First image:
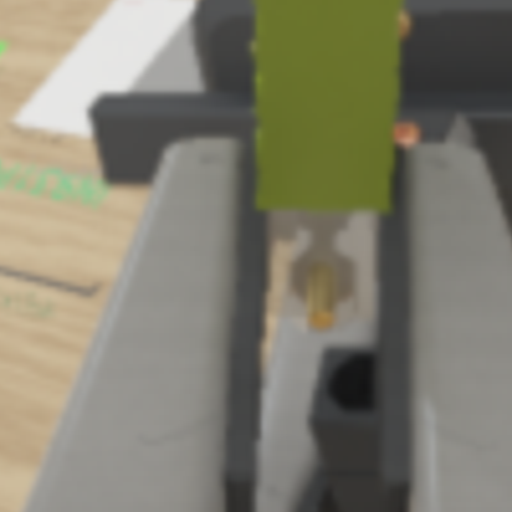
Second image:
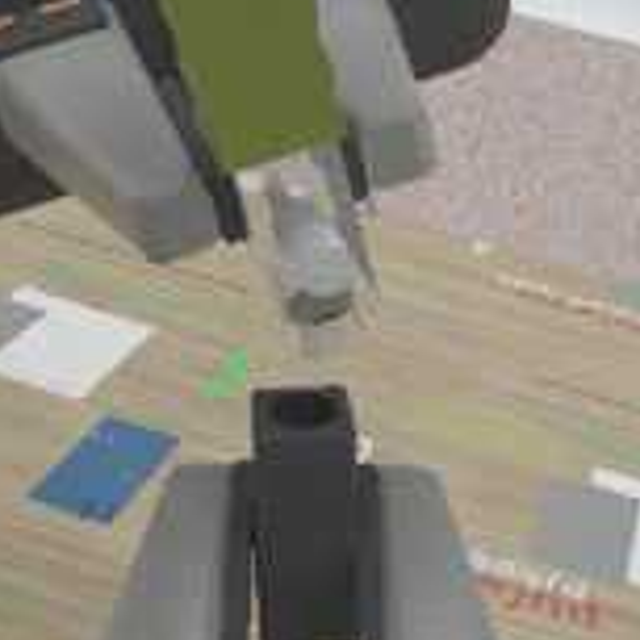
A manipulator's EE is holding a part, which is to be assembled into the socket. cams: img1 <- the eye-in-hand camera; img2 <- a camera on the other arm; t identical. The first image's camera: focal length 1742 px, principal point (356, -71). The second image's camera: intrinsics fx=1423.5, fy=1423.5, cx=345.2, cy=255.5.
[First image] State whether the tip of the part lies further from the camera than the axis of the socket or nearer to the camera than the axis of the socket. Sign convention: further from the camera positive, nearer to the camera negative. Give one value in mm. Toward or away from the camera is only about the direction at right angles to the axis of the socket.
3
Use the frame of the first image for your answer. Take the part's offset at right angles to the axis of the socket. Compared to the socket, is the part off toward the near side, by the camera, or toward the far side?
Toward the far side, 3 mm.
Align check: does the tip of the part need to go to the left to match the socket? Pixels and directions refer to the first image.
No
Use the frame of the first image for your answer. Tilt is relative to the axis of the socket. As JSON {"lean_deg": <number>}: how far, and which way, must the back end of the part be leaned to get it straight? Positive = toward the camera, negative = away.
{"lean_deg": -7}
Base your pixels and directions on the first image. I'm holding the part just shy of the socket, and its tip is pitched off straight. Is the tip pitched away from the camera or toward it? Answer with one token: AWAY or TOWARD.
AWAY
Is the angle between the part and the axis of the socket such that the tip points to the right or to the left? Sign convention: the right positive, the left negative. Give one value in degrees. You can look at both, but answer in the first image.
-12
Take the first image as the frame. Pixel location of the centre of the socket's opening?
(362, 382)
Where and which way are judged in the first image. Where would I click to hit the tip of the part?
(321, 307)
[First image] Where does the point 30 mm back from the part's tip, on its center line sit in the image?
(327, 61)
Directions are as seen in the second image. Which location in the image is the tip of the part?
(330, 343)
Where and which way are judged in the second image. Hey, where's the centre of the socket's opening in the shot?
(302, 409)
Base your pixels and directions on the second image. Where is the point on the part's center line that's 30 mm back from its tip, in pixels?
(239, 22)
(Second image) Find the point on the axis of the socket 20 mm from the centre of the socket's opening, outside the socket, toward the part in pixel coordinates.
(301, 208)
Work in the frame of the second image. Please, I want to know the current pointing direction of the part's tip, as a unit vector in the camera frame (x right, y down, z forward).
[0.24, 0.88, 0.41]
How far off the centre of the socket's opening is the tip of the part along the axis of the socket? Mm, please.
8 mm
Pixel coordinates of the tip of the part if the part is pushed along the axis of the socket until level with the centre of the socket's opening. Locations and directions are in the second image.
(330, 419)
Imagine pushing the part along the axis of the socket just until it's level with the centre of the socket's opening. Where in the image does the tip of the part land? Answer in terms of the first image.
(340, 364)
